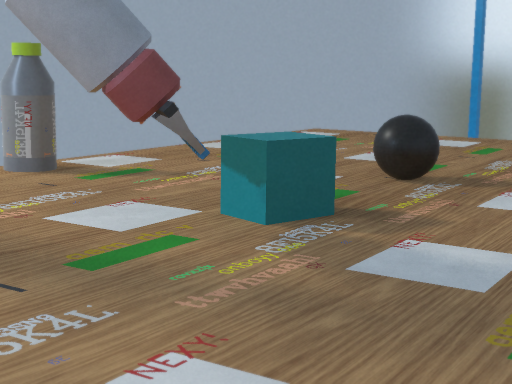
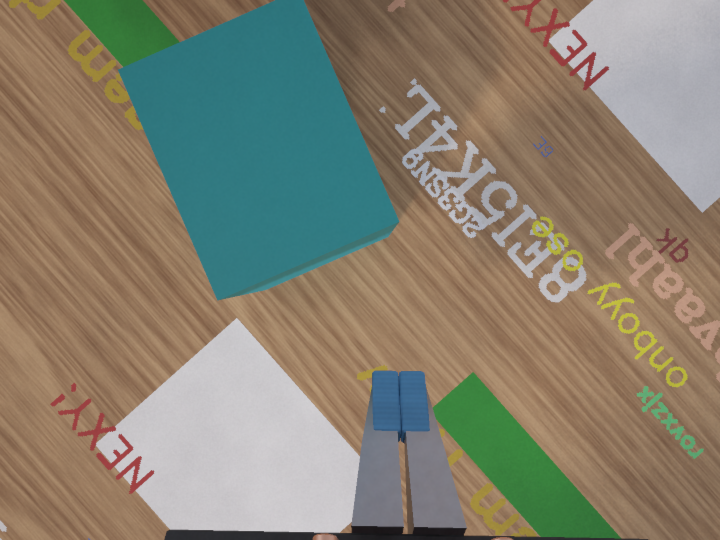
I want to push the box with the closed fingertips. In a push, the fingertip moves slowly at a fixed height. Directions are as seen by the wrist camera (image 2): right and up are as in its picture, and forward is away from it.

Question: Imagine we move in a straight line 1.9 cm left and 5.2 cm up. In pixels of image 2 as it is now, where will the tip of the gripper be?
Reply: (332, 199)

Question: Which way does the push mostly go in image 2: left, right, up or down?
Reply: up

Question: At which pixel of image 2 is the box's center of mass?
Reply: (279, 169)

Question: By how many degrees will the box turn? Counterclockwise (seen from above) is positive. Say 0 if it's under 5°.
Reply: 7
